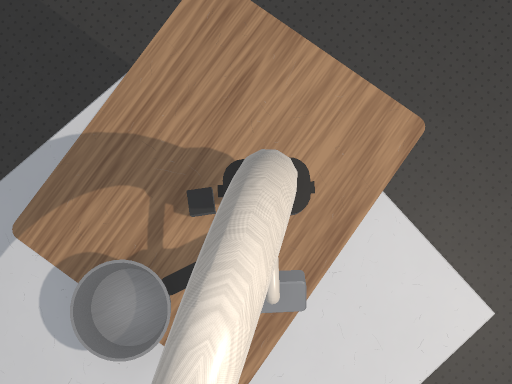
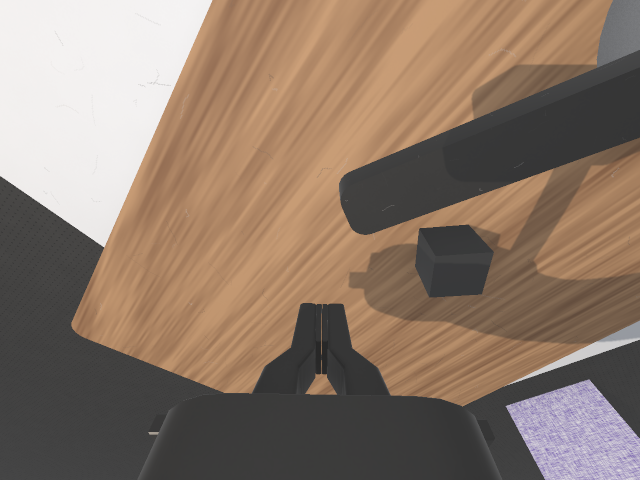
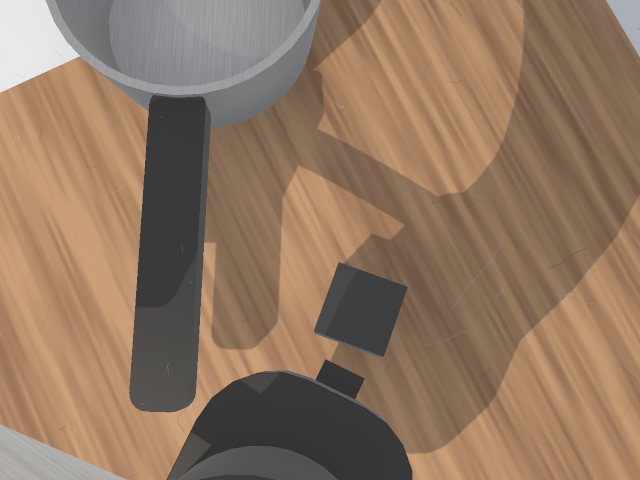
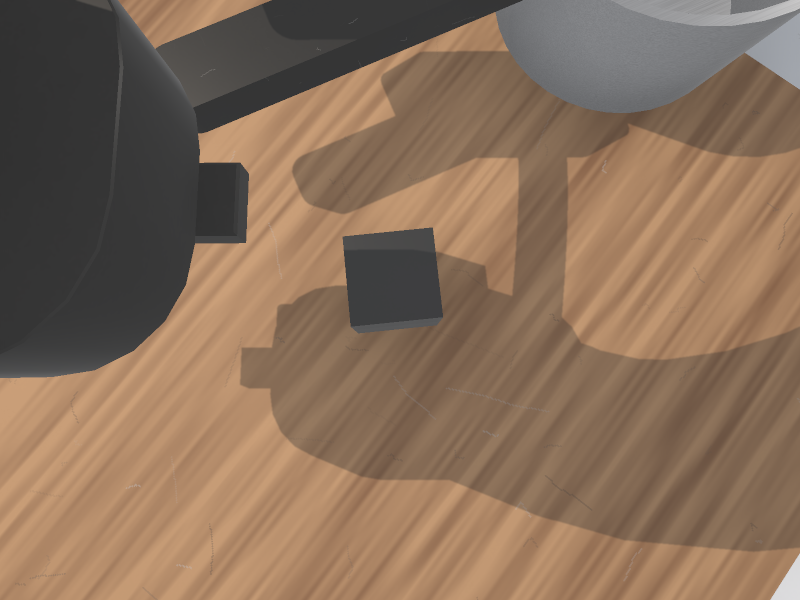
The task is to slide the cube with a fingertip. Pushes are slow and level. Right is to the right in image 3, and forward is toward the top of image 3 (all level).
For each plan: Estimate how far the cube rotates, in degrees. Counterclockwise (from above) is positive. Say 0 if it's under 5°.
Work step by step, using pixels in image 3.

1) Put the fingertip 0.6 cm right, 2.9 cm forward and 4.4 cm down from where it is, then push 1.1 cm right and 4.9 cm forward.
Center of mass: [359, 311]
Path: [297, 410] to [323, 291]
Looking along the push, its line passes 1.7 cm left of the center of mass.
Pushing on the left turns it clockwise.
Answer: -51
